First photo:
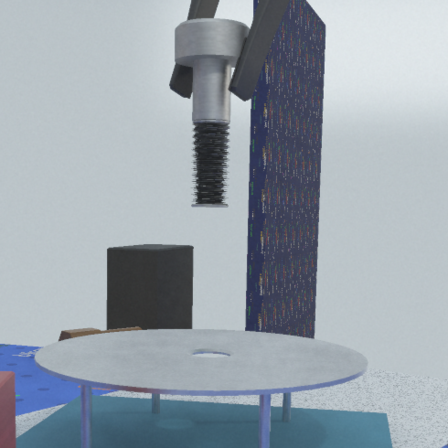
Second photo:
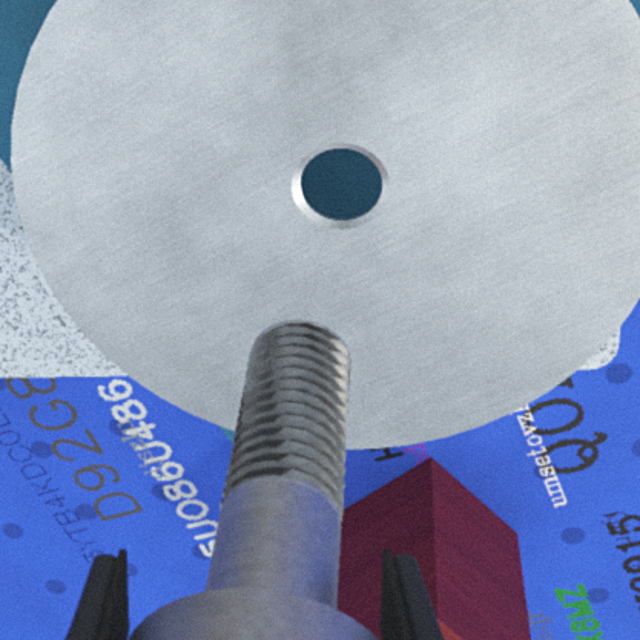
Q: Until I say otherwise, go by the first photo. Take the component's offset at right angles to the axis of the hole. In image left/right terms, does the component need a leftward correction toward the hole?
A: No

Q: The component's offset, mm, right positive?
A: -2 mm

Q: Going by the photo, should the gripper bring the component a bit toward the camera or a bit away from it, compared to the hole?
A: A bit toward the camera, 5 mm.

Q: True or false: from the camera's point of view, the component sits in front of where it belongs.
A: False
